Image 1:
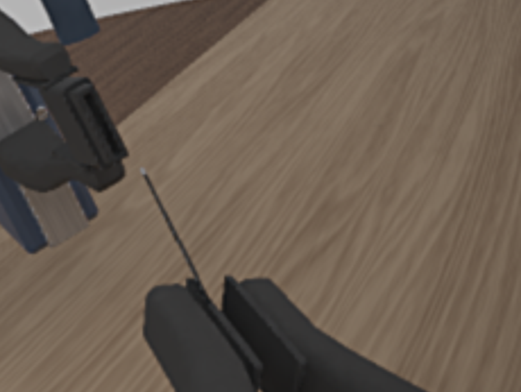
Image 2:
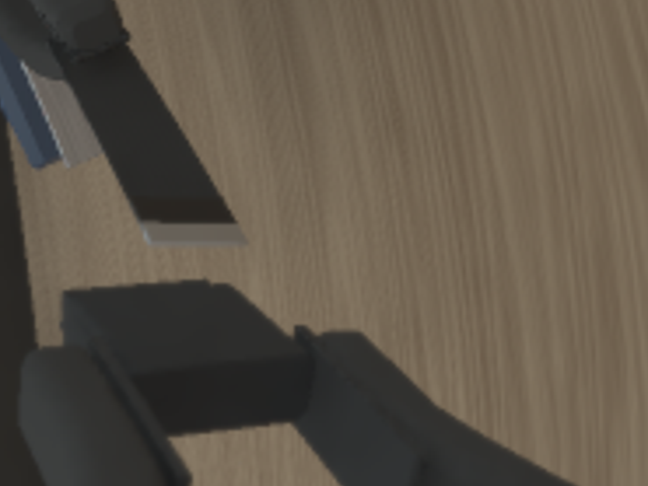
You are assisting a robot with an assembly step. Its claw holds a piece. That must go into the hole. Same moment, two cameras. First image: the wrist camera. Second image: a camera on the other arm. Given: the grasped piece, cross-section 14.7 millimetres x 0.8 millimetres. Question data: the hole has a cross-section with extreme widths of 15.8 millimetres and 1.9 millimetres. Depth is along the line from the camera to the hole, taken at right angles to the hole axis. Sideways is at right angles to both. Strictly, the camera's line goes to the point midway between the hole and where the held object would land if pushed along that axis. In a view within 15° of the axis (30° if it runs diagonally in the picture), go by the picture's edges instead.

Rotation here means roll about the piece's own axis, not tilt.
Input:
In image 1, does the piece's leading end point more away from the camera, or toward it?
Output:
away
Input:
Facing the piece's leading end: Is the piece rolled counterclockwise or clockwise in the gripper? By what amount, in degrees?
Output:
27.9 degrees clockwise
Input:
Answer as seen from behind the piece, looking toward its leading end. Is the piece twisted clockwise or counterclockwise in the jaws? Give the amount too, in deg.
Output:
27.9 degrees counterclockwise
